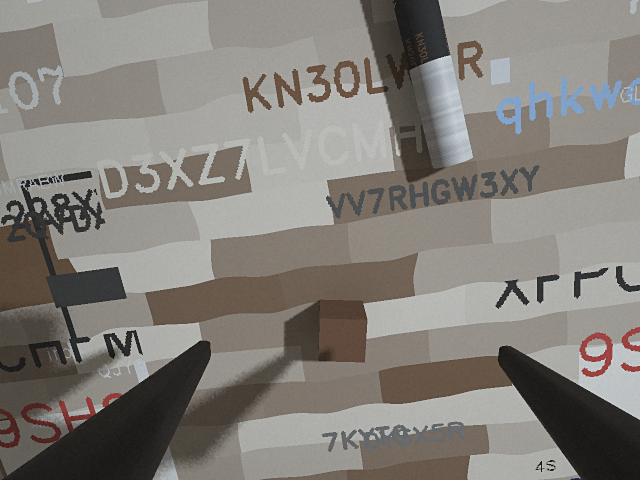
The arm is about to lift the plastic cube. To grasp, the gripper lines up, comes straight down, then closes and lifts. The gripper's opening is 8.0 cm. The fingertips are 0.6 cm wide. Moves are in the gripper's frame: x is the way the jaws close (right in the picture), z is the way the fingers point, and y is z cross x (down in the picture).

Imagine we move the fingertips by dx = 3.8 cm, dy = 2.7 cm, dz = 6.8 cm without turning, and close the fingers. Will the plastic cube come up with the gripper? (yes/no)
no

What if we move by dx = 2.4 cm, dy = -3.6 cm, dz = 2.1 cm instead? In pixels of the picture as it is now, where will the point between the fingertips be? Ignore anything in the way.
(430, 212)

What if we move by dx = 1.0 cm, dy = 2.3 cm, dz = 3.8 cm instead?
(369, 353)

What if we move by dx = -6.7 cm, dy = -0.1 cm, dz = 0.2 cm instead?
(117, 340)
